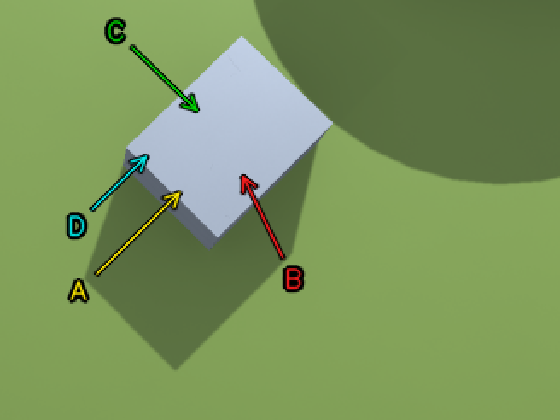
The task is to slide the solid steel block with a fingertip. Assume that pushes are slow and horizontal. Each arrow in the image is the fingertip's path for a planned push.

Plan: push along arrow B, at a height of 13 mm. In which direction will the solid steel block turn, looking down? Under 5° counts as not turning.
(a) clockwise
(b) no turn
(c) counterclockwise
b

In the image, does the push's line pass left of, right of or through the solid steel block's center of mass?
Through it

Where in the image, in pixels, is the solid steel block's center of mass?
[225, 144]

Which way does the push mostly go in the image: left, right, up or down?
up

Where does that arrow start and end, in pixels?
From [282, 257] to [243, 177]
